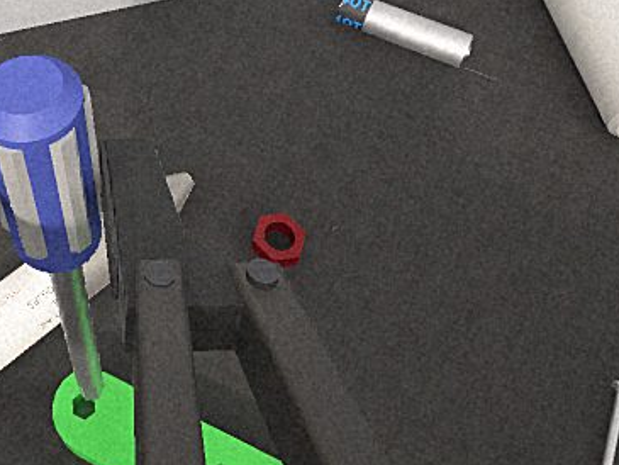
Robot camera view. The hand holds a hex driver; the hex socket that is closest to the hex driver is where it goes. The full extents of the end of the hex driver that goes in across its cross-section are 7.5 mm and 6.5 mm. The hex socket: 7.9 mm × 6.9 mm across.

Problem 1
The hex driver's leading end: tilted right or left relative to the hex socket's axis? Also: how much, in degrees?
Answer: 0°
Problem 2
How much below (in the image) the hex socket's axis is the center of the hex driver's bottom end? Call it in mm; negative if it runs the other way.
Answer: 0
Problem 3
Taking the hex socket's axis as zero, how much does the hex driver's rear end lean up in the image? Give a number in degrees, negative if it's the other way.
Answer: 8
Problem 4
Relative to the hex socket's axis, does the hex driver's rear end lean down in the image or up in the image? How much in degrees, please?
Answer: Up, 8°
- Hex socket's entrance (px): (83, 405)
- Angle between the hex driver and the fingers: 75°
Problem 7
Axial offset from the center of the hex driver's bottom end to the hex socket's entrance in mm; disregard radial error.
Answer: Unclear when looking along the axis: about 8 to 35 mm. A look from the side would settle it.
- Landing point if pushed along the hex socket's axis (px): (96, 404)
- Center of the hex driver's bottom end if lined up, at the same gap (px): (77, 389)
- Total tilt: 8°
